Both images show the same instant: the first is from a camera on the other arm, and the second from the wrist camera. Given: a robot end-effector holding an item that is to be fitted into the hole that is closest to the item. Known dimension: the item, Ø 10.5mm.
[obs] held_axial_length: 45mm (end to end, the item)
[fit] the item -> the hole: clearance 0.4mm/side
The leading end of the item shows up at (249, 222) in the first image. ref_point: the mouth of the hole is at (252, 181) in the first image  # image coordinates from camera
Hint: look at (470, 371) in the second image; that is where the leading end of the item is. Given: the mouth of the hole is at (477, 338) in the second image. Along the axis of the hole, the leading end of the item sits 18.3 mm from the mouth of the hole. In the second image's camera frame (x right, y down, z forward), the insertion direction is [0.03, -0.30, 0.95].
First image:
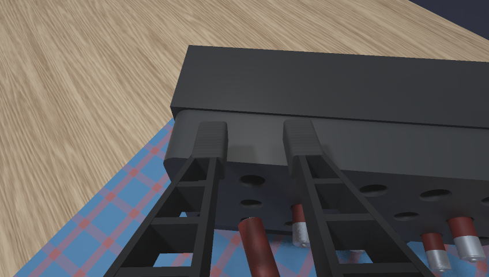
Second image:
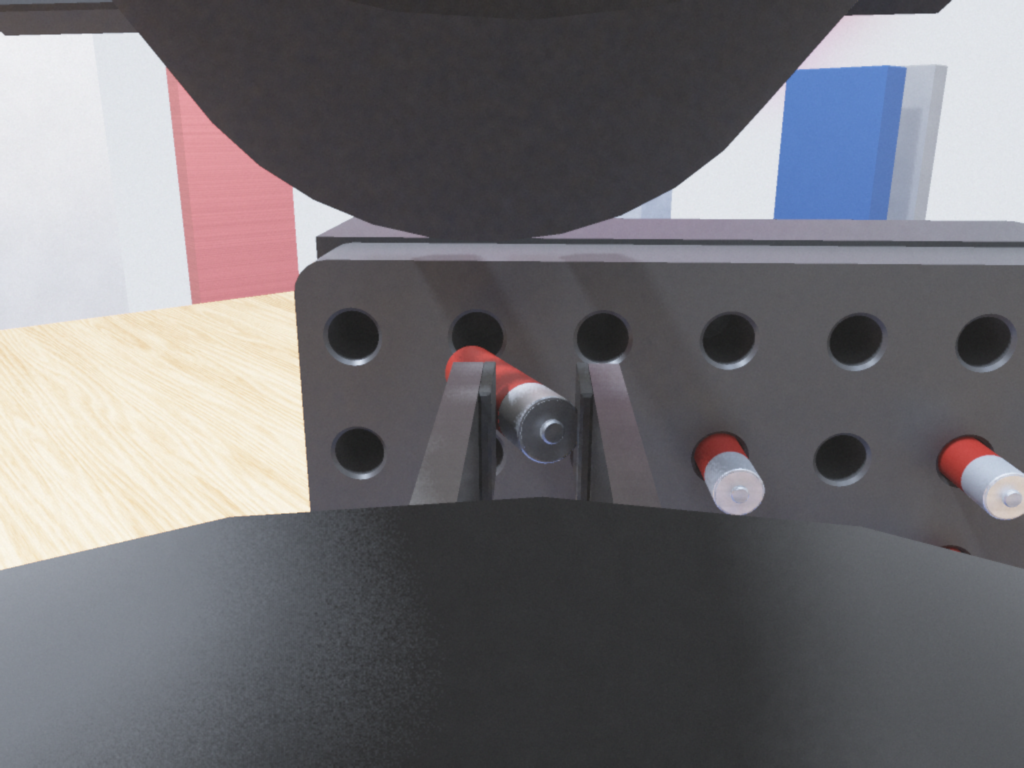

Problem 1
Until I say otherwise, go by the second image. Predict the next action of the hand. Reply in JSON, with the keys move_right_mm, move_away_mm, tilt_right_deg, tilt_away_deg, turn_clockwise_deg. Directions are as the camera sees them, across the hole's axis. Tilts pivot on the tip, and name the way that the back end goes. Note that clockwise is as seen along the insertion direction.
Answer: {"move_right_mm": -0.5, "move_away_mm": -2.2, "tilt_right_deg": -18, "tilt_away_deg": 10, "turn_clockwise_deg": 0}
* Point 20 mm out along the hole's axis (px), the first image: (249, 224)
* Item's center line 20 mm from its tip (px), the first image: (263, 270)
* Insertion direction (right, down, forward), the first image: [0.08, -0.82, 0.57]
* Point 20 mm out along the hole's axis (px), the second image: (470, 363)
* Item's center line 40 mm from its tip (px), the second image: (541, 423)
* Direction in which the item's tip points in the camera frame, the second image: [-0.32, -0.21, 0.92]
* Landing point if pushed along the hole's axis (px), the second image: (476, 348)
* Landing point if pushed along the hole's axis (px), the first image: (252, 183)

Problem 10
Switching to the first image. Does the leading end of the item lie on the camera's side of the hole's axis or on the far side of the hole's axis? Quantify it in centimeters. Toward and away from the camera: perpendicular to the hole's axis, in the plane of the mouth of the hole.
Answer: Far side, 0.23 cm

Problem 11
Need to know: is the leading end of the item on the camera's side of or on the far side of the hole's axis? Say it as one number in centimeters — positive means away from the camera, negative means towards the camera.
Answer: 0.23
